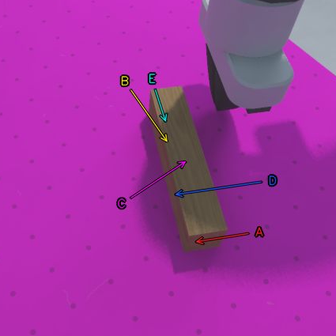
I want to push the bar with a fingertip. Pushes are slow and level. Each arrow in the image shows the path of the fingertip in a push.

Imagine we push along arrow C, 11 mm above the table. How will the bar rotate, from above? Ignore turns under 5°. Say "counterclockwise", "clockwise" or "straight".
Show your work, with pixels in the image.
The push goes from (130, 197) to (185, 161).
In the image, it goes mostly right.
The center of mass is at (182, 163).
The push's line passes through the center of mass.
Pushing right, through the center of mass, slides it with almost no turn.
Answer: straight
